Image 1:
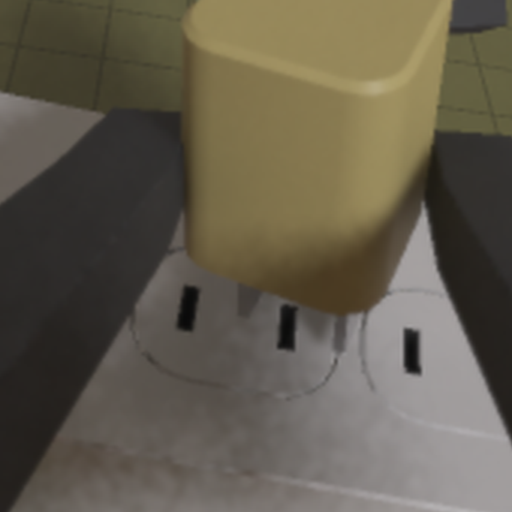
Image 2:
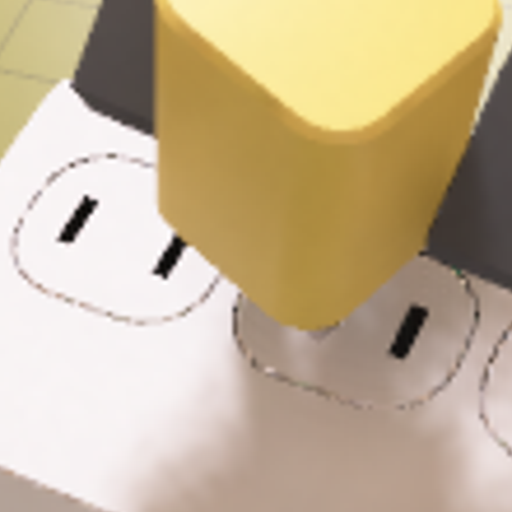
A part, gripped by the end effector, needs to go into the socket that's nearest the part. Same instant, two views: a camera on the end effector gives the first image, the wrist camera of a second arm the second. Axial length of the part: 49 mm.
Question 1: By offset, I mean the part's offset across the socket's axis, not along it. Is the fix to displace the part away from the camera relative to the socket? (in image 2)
No
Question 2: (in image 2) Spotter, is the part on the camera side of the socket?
No
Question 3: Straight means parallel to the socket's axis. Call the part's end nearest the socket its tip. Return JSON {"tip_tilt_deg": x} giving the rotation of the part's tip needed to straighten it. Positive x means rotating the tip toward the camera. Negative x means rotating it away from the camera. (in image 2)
{"tip_tilt_deg": 5}
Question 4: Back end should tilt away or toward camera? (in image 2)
away
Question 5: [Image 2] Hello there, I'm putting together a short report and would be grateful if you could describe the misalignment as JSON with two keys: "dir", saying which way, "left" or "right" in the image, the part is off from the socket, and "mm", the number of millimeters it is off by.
{"dir": "left", "mm": 6.5}
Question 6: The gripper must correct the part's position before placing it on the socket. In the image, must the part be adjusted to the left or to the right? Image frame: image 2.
To the right
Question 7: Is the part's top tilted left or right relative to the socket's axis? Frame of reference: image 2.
right
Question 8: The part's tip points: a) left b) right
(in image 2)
a
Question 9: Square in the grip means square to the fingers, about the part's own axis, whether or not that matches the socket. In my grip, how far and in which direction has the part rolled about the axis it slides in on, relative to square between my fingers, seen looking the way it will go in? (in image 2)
19° clockwise
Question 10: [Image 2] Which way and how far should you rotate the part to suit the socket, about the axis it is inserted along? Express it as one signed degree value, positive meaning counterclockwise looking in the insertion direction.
+19°
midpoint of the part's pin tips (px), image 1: (299, 317)
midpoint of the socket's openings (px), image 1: (238, 317)
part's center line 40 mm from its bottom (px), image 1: (317, 64)
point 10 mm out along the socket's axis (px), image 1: (254, 262)
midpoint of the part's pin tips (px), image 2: (290, 285)
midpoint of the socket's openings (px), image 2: (354, 314)
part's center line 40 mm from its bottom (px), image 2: (322, 58)
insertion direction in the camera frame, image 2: [0.03, 0.63, 0.77]
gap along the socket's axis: 1.9 mm
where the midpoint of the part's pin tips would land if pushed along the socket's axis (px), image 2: (292, 295)
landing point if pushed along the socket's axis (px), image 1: (296, 327)
